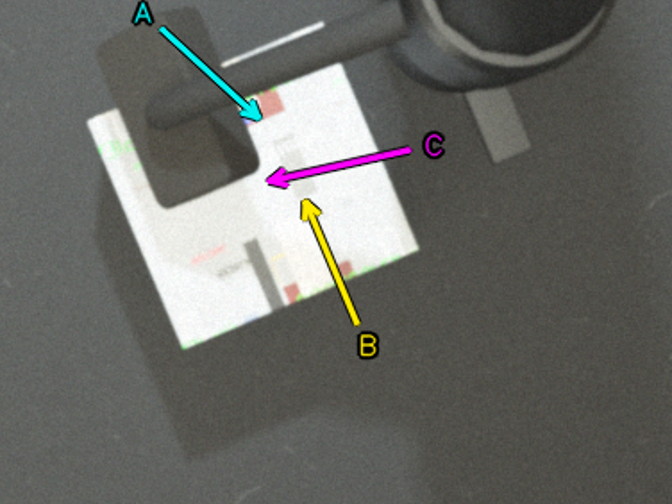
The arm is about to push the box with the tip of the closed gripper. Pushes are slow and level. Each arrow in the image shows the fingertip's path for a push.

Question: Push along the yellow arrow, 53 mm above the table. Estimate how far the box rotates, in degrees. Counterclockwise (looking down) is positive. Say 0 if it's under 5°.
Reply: 16
